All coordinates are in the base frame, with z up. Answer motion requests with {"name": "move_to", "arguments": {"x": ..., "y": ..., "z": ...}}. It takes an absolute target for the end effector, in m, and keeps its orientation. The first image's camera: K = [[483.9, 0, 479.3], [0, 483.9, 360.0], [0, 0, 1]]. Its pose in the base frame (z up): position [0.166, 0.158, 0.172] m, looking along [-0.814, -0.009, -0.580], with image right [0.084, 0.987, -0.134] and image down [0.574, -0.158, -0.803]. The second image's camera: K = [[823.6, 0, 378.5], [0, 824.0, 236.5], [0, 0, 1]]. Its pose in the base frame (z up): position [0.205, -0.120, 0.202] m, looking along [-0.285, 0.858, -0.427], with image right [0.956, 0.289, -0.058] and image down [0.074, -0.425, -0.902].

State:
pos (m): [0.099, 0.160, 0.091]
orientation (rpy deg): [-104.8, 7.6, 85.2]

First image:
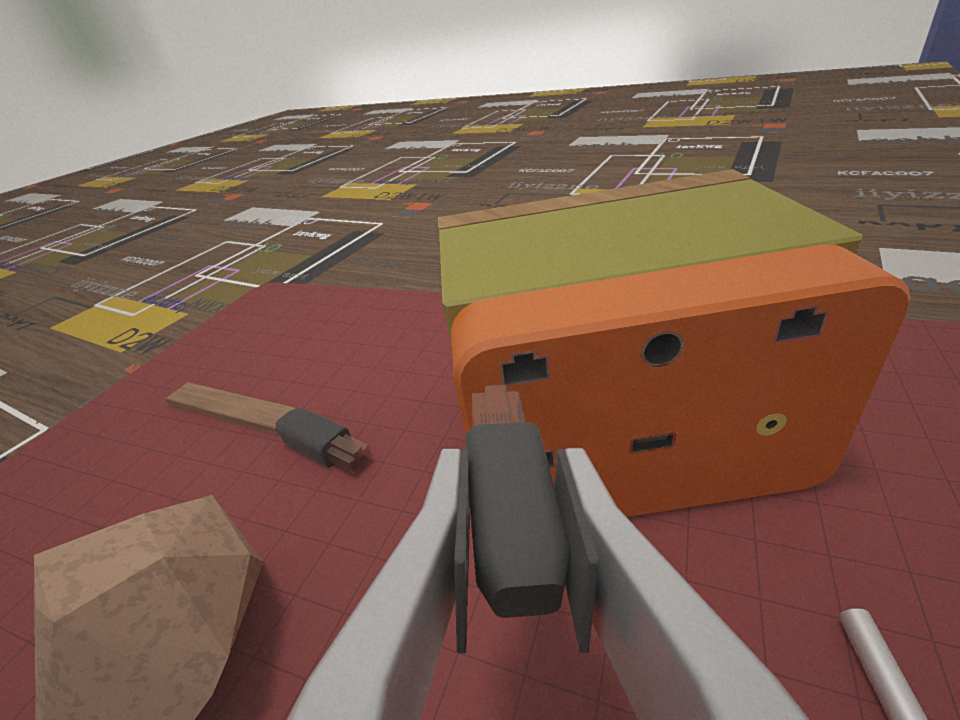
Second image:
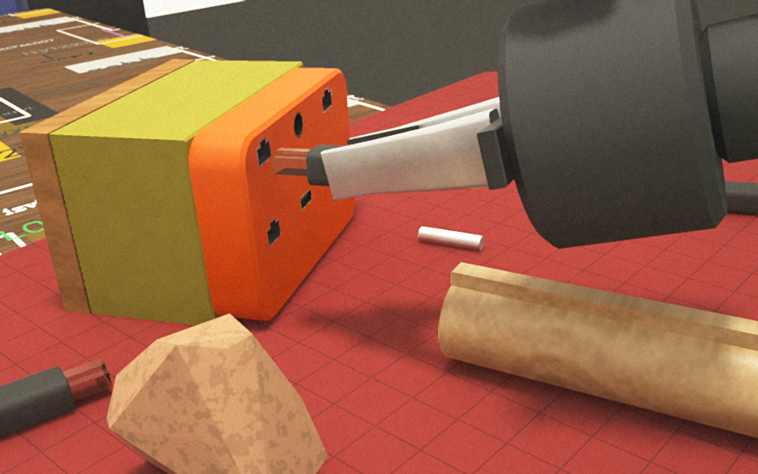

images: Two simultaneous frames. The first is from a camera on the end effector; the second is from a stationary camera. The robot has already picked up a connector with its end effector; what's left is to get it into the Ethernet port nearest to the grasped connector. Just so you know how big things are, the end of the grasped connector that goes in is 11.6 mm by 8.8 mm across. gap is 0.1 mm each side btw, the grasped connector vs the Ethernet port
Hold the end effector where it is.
{"name": "move_to", "arguments": {"x": 0.099, "y": 0.160, "z": 0.091}}
